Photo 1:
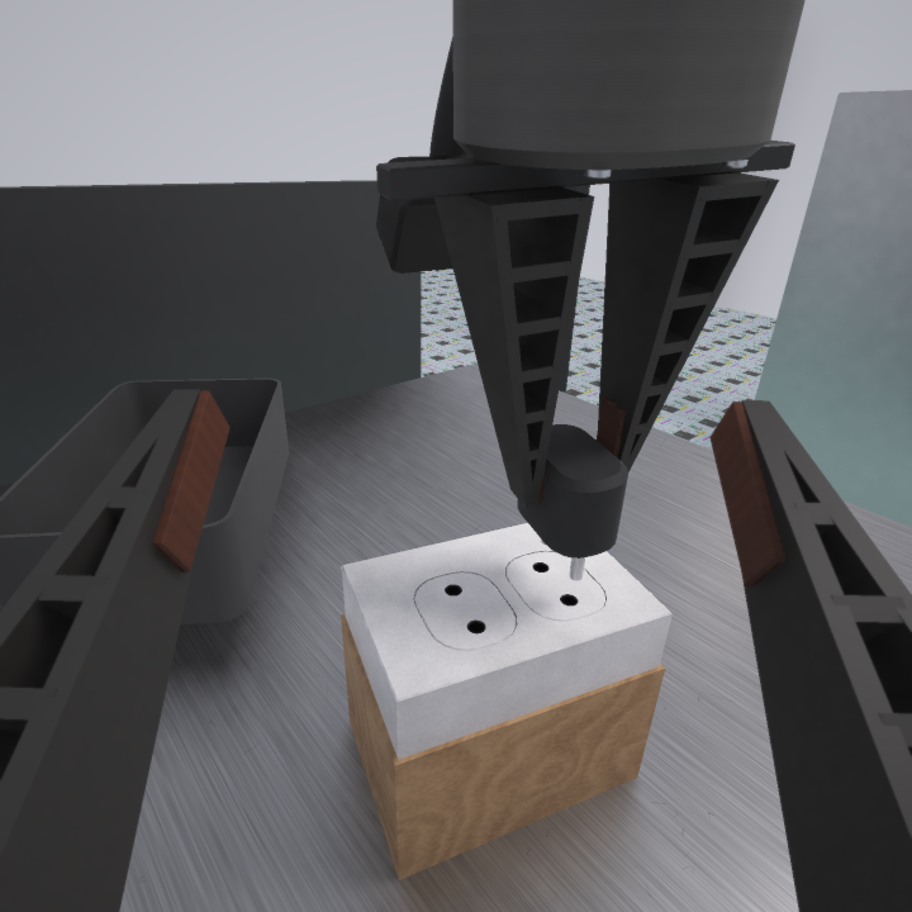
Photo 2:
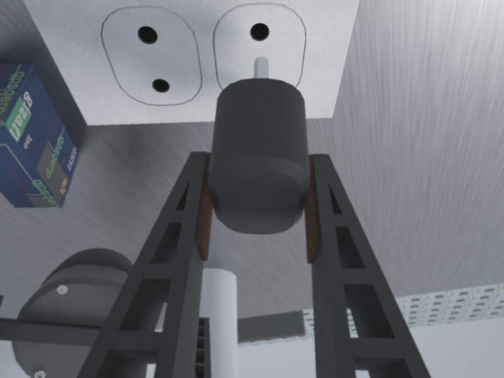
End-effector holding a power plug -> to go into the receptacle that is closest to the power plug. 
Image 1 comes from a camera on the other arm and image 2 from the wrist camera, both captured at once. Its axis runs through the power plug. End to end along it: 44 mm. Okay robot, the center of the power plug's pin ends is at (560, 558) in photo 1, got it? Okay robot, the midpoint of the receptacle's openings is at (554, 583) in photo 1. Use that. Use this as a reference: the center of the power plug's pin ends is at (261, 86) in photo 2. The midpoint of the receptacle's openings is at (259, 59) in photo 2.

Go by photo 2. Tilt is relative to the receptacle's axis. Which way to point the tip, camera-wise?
Away from the camera.

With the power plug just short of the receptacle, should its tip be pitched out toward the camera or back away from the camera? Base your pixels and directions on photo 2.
Back away from the camera

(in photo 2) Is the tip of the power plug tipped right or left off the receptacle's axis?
Right

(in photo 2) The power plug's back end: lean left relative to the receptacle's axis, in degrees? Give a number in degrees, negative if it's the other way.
4.1

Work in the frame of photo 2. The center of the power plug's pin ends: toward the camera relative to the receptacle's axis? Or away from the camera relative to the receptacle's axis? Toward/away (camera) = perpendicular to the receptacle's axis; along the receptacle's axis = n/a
Away

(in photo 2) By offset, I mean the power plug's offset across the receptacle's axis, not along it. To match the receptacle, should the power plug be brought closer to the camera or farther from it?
Closer

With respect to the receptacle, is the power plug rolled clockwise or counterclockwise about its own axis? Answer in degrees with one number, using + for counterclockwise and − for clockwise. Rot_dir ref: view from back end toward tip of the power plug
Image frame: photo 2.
-0.2

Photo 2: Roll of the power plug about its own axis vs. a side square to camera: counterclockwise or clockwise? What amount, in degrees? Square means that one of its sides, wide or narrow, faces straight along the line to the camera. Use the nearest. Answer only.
0.0 degrees
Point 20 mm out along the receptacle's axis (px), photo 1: (560, 536)
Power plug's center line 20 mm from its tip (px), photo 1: (566, 512)
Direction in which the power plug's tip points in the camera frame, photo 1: [0.01, 0.84, 0.54]
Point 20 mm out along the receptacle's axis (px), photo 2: (262, 98)
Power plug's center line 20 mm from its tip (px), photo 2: (260, 135)
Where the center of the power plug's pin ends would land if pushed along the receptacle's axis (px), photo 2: (259, 64)
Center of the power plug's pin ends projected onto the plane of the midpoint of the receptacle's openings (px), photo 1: (557, 586)

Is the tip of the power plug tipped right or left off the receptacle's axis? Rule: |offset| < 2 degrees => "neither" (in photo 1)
neither

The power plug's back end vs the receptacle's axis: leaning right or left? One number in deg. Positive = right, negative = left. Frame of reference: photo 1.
-0.6
